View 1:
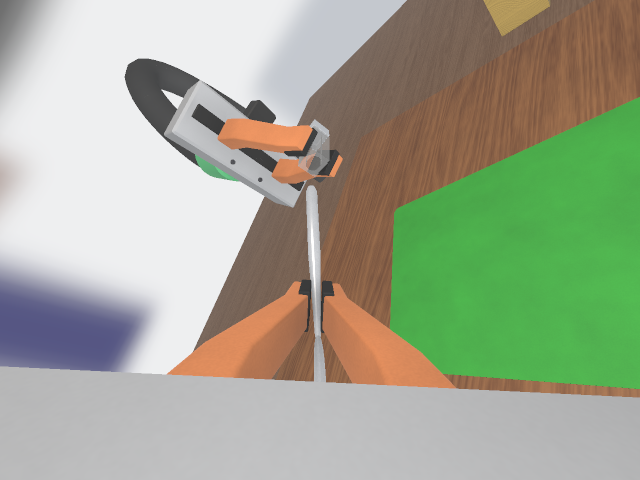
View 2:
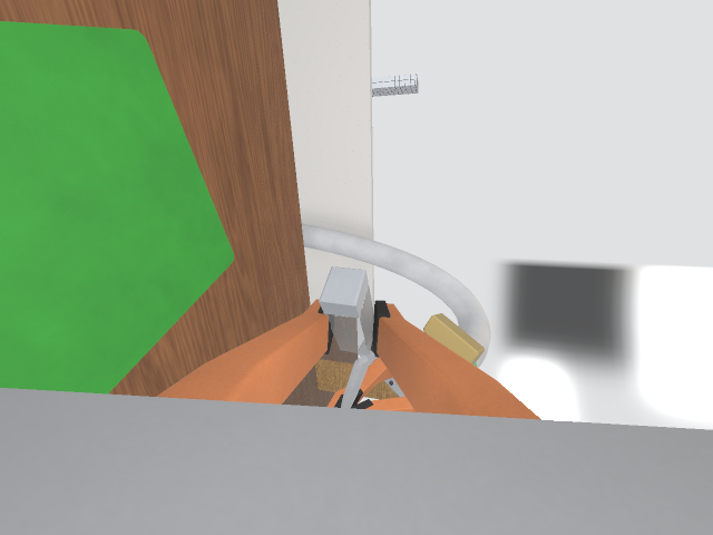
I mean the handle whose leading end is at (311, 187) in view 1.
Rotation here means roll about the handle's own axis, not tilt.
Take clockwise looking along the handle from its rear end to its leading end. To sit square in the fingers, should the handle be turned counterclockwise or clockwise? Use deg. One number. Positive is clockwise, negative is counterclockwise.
0

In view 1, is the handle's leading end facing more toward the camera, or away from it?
Away
